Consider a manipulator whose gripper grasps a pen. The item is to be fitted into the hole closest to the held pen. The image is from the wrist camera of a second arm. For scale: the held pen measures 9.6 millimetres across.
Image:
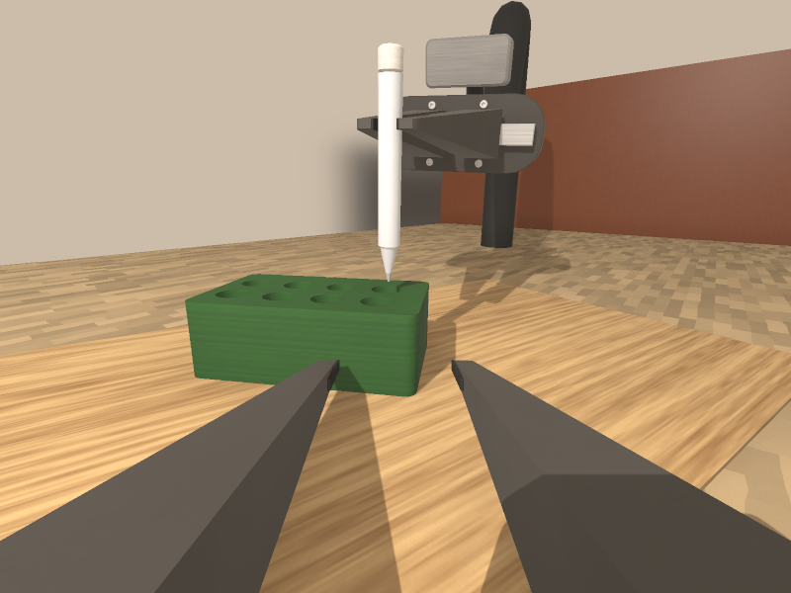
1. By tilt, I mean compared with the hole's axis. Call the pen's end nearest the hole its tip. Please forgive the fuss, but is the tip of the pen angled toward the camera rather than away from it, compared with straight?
No
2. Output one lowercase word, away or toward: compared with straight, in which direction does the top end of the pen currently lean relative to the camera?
toward
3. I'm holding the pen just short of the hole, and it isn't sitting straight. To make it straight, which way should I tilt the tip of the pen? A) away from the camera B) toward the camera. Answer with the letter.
B
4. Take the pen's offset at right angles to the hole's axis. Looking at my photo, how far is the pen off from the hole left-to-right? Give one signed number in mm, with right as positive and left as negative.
+0.7 mm
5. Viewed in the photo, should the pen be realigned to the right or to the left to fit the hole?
Left
